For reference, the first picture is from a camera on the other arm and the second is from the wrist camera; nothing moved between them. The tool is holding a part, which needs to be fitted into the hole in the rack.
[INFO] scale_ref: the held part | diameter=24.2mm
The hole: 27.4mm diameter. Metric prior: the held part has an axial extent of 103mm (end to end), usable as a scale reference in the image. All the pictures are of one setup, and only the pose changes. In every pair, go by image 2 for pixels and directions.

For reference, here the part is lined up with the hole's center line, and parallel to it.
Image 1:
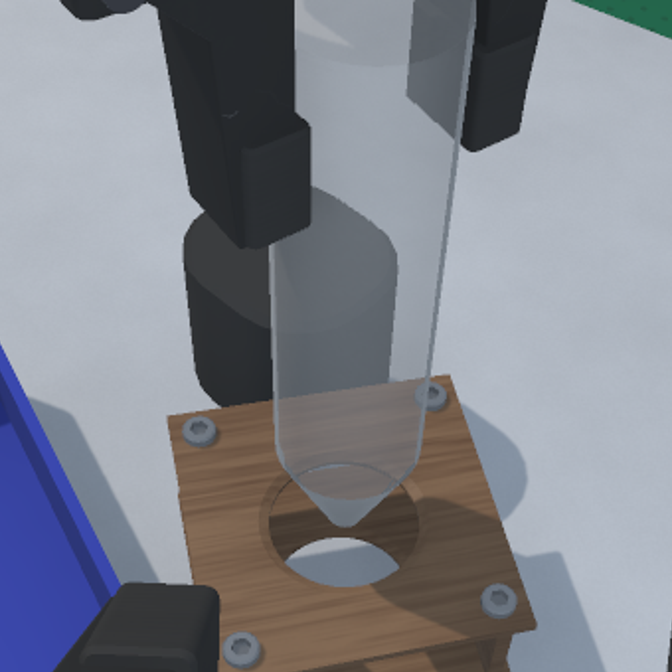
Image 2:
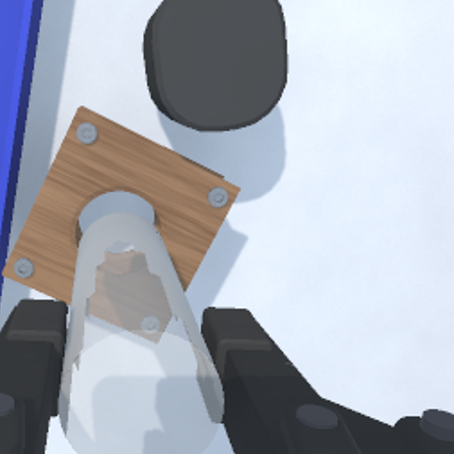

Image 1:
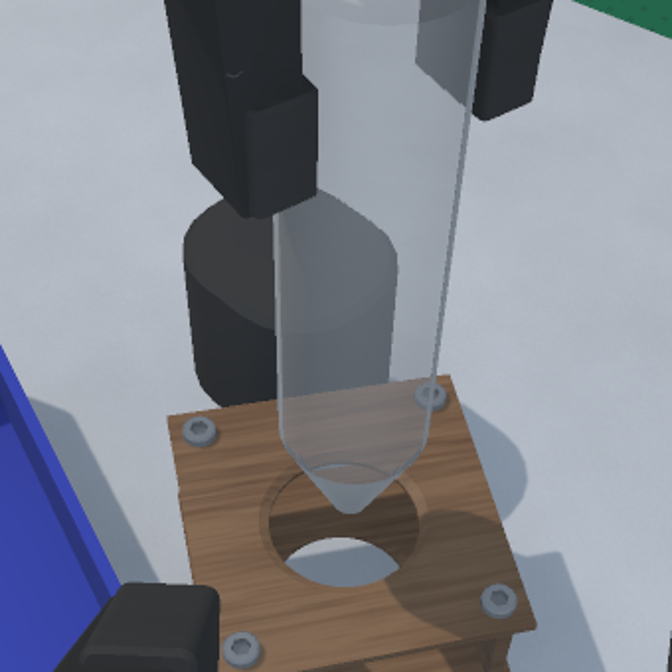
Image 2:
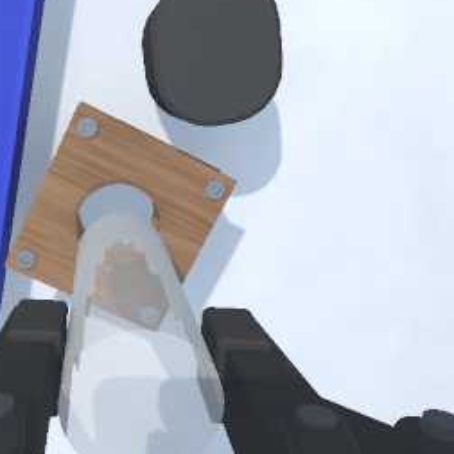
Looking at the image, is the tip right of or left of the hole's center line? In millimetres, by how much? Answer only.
left, 0.1 mm
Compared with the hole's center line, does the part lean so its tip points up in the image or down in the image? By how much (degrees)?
0.0 deg
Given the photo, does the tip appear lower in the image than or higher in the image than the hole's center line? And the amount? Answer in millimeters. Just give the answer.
lower, 1.3 mm
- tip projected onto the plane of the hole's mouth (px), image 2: [118, 230]
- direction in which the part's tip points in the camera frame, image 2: [-0.03, -0.25, 0.97]

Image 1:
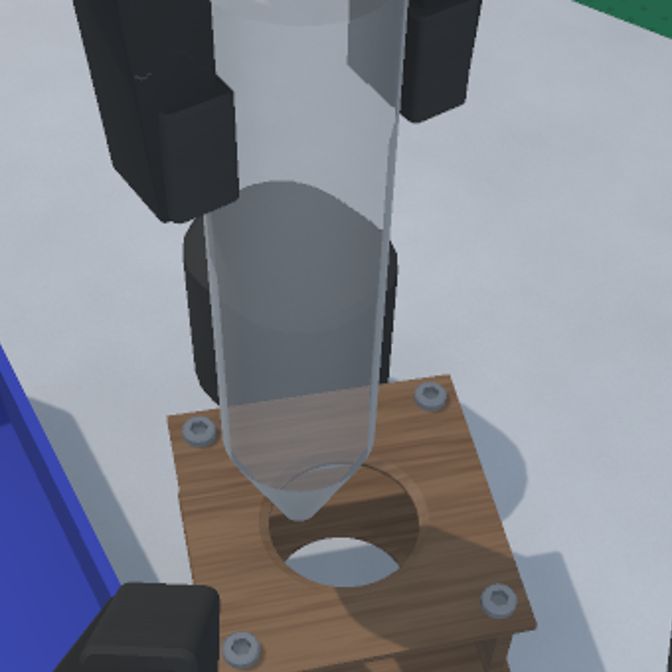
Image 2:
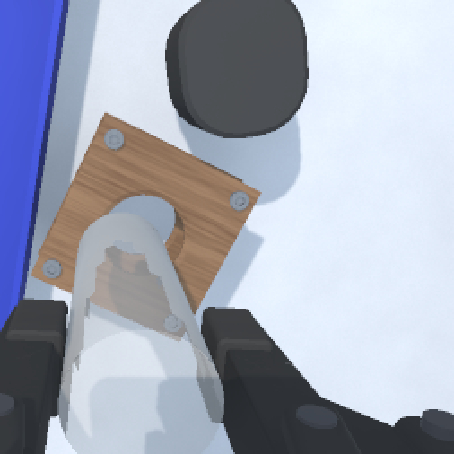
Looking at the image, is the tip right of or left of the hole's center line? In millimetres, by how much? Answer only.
left, 8.4 mm
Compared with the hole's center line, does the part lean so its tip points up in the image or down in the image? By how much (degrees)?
0.0 deg
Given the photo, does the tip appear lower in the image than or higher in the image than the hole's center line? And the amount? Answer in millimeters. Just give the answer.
higher, 2.4 mm
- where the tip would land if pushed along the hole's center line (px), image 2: [118, 229]
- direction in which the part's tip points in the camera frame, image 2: [-0.03, -0.25, 0.97]
